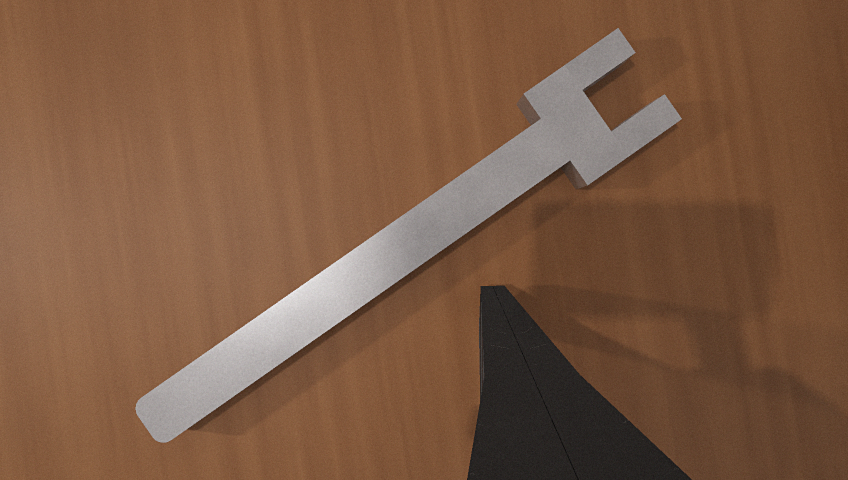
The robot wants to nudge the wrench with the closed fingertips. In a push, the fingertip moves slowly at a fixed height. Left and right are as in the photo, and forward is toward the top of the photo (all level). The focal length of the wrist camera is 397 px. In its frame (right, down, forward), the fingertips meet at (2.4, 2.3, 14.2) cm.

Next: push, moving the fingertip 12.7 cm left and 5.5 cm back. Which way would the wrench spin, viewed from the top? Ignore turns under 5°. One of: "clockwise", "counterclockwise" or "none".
none

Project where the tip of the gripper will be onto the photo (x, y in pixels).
(128, 462)
